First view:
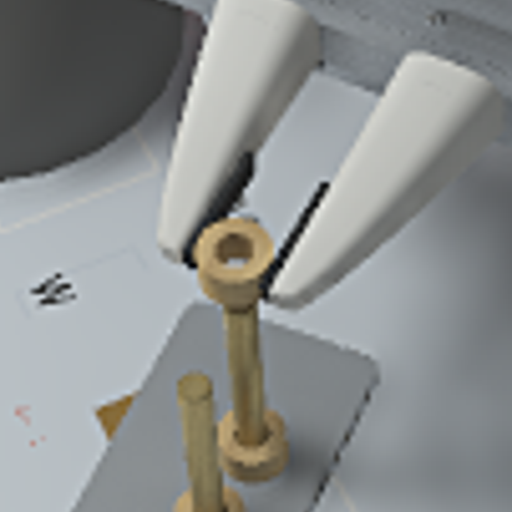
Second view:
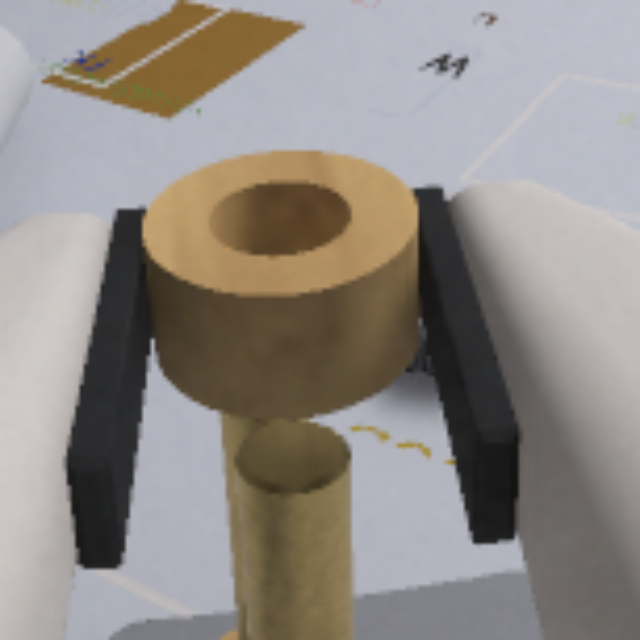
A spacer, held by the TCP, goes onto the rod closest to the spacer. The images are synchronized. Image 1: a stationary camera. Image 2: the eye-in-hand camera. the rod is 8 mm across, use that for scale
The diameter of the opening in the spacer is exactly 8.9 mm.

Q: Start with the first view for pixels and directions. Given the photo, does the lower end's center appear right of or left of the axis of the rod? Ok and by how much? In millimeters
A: 0.0 mm
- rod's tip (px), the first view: (239, 302)
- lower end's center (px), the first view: (237, 276)
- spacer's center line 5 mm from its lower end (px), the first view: (235, 262)
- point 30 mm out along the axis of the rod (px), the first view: (231, 220)
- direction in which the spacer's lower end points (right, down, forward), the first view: [0.03, 0.51, 0.86]
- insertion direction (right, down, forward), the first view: [0.03, 0.51, 0.86]
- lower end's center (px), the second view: (287, 340)
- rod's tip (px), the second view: (292, 451)
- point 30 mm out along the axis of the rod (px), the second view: (270, 69)
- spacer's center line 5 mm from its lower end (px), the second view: (283, 279)
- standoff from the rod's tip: 9.9 mm
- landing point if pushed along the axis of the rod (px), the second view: (292, 451)
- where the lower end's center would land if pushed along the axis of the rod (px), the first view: (239, 302)
